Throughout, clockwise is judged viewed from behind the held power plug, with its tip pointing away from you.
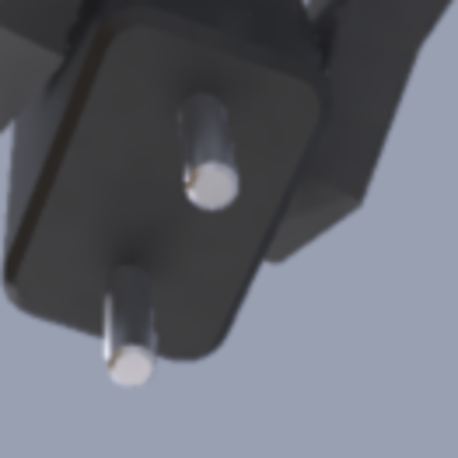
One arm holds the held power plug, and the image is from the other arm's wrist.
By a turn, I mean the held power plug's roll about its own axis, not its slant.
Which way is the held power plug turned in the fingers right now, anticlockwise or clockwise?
Clockwise
